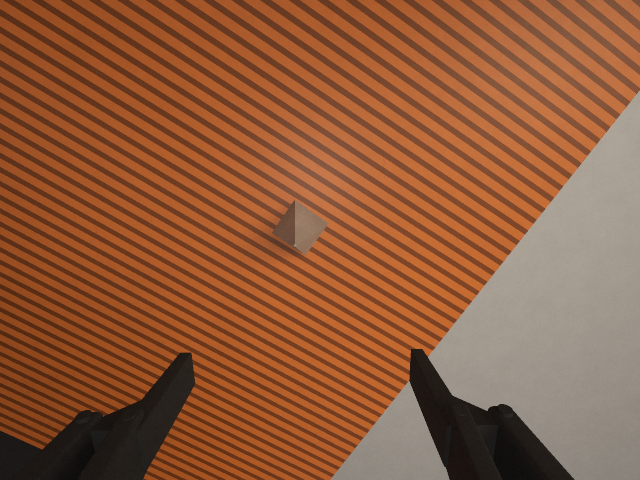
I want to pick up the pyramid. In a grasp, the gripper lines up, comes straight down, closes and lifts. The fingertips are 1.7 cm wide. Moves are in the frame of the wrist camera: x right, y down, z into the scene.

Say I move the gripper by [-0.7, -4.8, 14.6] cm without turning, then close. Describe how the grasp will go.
It slips out as the fingers close.

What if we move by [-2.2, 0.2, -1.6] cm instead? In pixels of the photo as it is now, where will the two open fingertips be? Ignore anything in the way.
[125, 389] and [367, 385]

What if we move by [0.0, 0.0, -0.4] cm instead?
[189, 373] and [412, 370]
